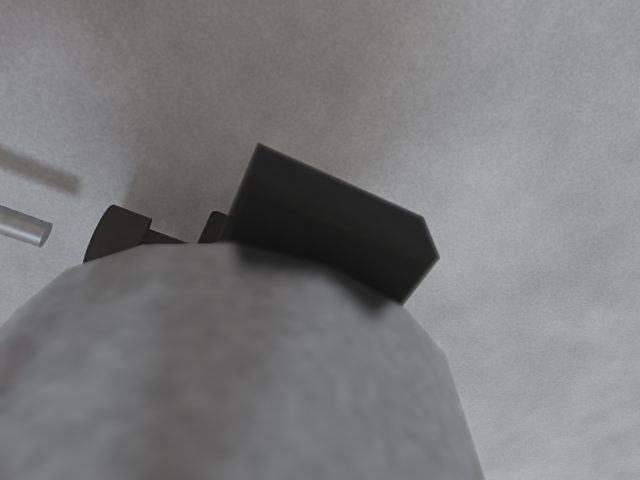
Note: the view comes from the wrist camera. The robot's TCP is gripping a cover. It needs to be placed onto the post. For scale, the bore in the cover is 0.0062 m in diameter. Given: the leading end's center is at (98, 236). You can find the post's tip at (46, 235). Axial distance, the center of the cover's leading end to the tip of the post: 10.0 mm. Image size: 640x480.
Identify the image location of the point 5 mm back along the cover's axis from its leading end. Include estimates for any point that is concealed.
(121, 244)
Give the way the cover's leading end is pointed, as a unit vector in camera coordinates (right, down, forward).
[-0.88, -0.37, -0.31]
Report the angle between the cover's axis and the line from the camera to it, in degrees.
82
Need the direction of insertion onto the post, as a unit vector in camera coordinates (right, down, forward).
[-0.86, -0.38, -0.33]
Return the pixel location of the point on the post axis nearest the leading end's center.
(92, 251)
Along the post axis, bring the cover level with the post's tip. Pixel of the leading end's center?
(50, 218)
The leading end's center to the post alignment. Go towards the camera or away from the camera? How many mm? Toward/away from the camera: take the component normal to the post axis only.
3.3 mm away
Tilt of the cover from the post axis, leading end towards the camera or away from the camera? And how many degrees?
2° away
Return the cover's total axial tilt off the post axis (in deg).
2
